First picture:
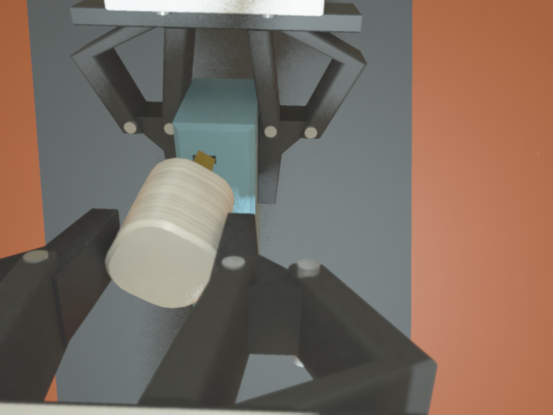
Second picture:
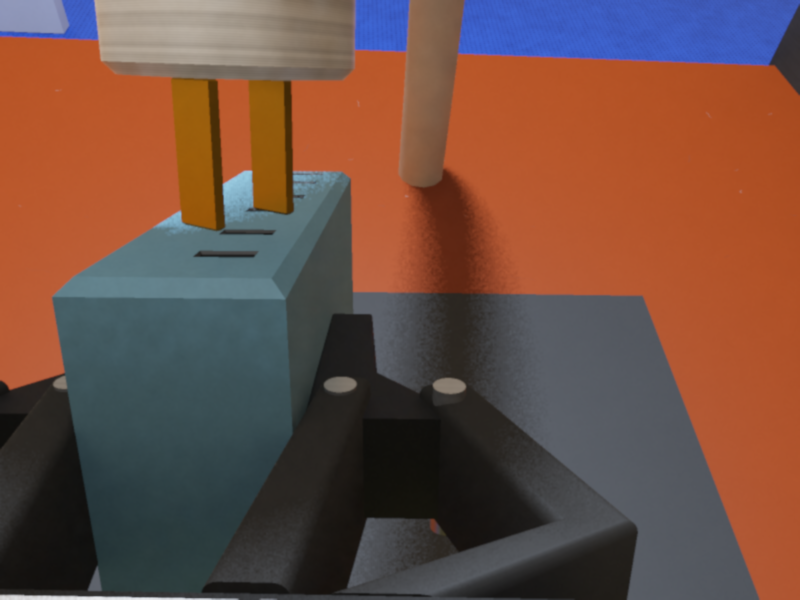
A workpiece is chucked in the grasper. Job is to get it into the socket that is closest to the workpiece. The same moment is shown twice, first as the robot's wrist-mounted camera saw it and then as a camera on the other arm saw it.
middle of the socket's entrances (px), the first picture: [205, 175]
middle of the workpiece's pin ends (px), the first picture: [197, 169]
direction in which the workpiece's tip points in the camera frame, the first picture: [0.05, -0.57, 0.82]
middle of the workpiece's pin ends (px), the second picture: [240, 219]
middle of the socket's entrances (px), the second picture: [237, 242]
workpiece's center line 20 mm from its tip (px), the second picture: [233, 60]
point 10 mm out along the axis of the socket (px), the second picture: [232, 171]
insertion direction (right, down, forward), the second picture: [0.00, 0.95, 0.32]
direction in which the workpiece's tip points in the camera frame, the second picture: [-0.03, 0.95, 0.32]
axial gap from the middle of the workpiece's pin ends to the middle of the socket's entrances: 4.4 mm
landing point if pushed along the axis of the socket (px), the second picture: [242, 251]
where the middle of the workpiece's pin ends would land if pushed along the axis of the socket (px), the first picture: [199, 162]

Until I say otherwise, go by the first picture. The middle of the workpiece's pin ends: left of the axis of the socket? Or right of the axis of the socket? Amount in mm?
left, 3.2 mm

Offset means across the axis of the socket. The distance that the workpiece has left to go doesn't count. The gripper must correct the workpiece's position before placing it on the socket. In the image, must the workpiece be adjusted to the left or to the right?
To the right

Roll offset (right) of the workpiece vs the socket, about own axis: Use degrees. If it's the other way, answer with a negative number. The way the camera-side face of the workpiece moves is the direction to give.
32

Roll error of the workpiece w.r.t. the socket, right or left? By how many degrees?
right, 32 degrees

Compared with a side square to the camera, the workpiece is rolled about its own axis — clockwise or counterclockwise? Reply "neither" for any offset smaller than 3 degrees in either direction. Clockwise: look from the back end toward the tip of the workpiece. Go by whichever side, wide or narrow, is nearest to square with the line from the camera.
clockwise

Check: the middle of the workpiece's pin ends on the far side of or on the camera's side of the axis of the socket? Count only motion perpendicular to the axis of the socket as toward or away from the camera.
camera's side

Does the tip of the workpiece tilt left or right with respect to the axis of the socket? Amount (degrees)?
right, 1 degree

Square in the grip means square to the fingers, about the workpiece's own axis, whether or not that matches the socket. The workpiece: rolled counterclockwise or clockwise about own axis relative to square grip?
clockwise
